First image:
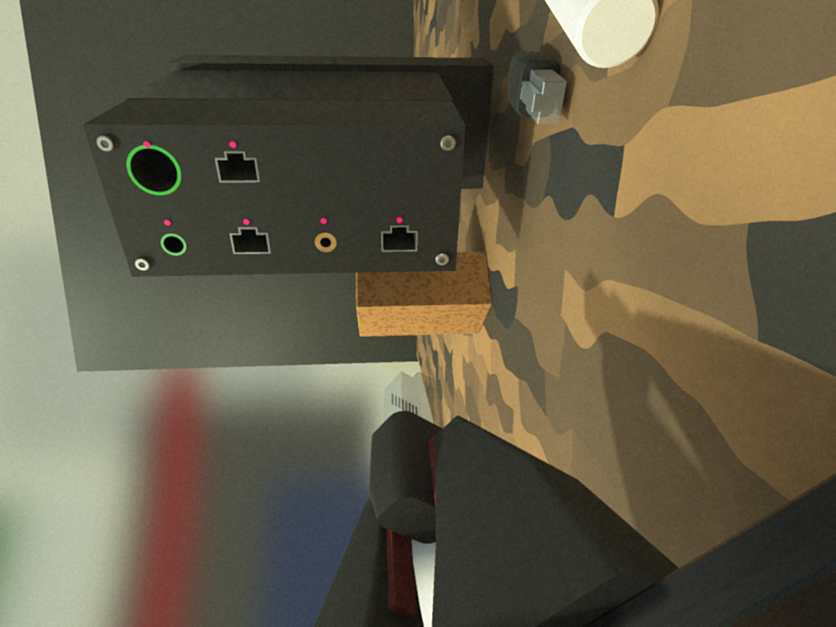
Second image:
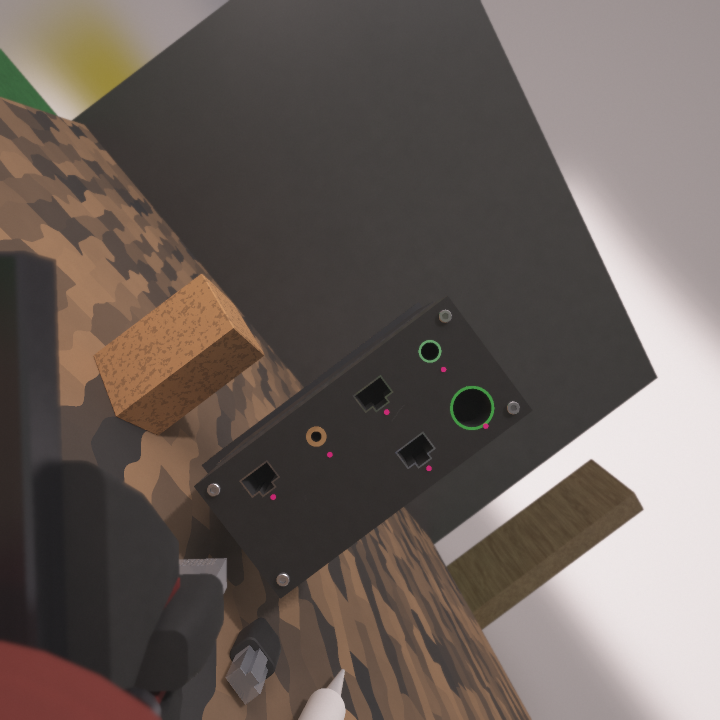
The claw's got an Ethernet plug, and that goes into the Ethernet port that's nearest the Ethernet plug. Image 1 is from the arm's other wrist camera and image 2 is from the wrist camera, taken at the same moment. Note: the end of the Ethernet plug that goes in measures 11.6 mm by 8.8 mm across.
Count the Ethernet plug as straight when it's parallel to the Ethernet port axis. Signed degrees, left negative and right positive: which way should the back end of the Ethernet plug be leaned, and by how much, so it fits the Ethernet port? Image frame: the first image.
+2°

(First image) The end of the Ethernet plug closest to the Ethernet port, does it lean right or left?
It leans right.

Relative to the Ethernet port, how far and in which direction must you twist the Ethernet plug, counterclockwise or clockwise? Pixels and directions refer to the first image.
Twist it 36° counterclockwise.

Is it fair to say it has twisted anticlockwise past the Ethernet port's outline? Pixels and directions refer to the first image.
No

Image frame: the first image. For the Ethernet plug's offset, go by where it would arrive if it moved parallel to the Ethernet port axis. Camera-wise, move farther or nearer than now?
Farther

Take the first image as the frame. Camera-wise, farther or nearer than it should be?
Nearer

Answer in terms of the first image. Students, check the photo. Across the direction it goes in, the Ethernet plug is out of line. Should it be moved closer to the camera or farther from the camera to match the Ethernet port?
Farther
